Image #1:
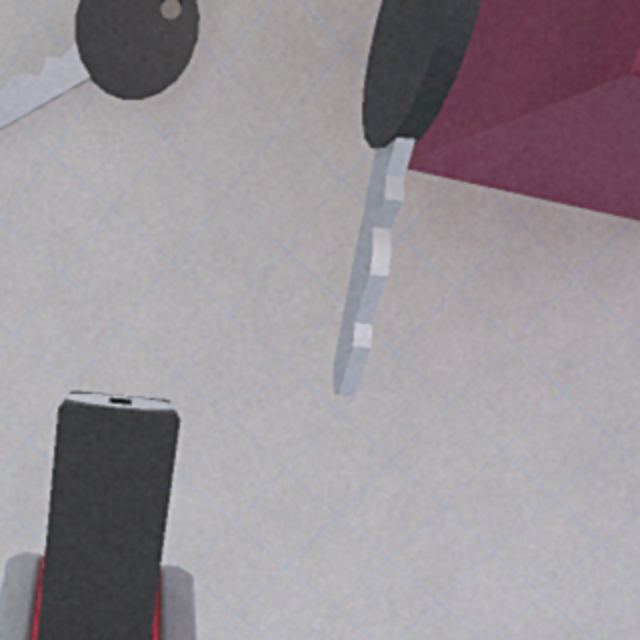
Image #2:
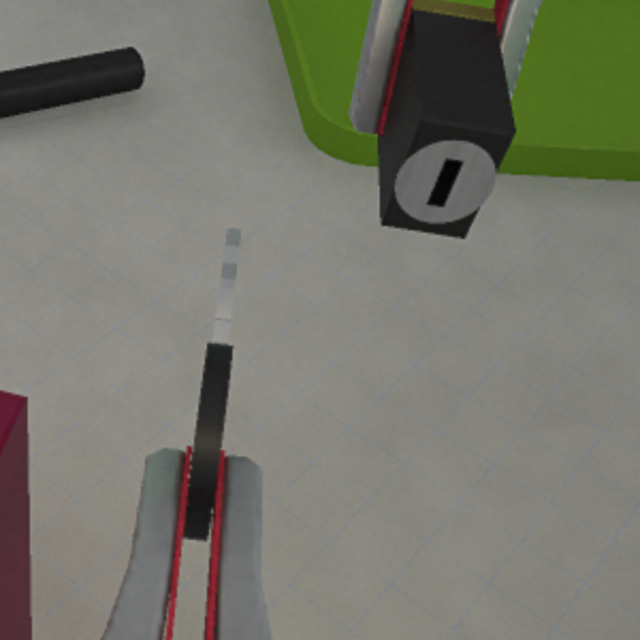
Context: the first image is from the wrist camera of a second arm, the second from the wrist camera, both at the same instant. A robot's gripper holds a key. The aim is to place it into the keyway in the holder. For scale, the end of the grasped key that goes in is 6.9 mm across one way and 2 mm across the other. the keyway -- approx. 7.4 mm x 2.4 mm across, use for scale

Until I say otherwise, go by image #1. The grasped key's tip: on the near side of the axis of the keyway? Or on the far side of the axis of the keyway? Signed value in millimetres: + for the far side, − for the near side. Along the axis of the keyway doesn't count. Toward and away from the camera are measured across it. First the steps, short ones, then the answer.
Image #1: tip at (344, 395), keyway at (120, 401)
Image #2: tip at (233, 234), keyway at (444, 183)
Let g be the gap along the axis, d the offset away from image #1's camera, and s the offset to the right in image #1
s ≈ 24.5 mm
In image #1 it looks 3.2 mm out along the axis: 1.0 g + 0.09 d - 0.01 s = 3.2
In image #2 it looks 1.2 mm out along the axis: 0.59 g + 0.68 d - 0.43 s = 1.2
Solving: g = 2.1 mm, d = 15.5 mm
Answer: +15.5
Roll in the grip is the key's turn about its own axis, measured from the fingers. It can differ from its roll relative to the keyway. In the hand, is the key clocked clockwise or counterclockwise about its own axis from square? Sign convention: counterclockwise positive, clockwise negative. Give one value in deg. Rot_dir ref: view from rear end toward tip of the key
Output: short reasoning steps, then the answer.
Across its tip, its midline runs from (336, 394) to (352, 395)
Square in the fingers, that would run from (336, 394) to (352, 395)
So it's rolled about 0°
Answer: 0
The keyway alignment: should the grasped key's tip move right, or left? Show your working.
Tip at (344, 395), keyway at (120, 401)
Gap along the axis ≈ 2.1 mm
Pushed straight in, it lands at (341, 413)
Its miss has a component of 219.7 px right
Scale that way ≈ 8.96 px/mm
Offset = 219.7 / 8.96 = 24.5 mm
Answer: left
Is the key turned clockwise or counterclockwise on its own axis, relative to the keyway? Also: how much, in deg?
4° counterclockwise
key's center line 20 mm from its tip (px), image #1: (381, 212)
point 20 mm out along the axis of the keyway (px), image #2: (455, 284)
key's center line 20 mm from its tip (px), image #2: (221, 334)
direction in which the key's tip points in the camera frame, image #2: [0.14, -0.81, 0.57]
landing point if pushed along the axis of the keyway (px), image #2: (234, 224)
